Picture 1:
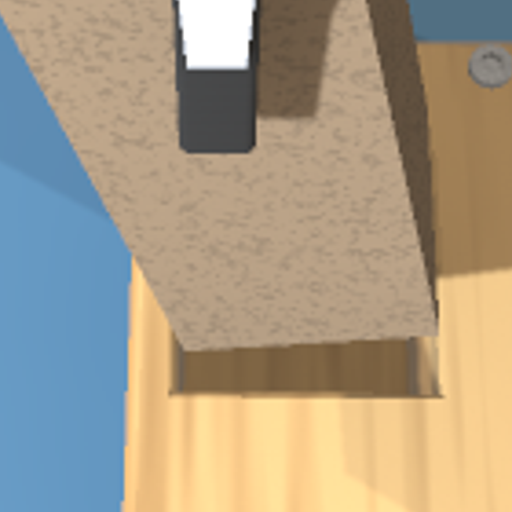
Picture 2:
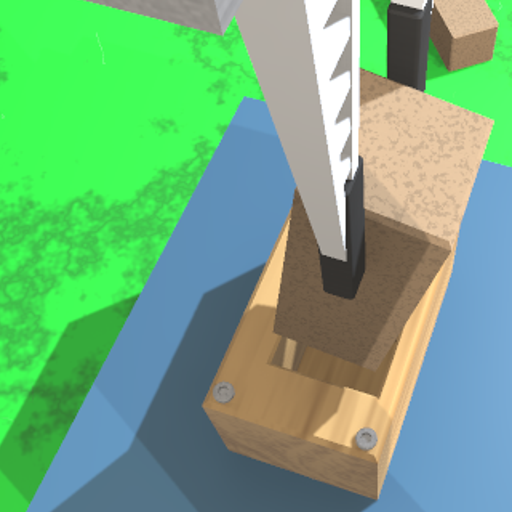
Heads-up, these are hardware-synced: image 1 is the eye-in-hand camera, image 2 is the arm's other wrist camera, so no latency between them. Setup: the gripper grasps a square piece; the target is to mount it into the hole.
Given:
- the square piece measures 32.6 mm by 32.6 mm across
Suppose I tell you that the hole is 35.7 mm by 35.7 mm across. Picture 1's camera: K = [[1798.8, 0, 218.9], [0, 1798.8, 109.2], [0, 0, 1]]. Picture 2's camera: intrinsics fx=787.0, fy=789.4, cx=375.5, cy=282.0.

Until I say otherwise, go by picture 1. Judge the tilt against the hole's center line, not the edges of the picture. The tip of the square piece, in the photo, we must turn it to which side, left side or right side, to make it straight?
left
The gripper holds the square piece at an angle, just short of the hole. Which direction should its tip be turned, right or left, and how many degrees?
Left, 11 degrees
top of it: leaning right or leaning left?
left
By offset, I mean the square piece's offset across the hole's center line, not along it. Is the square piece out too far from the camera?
No
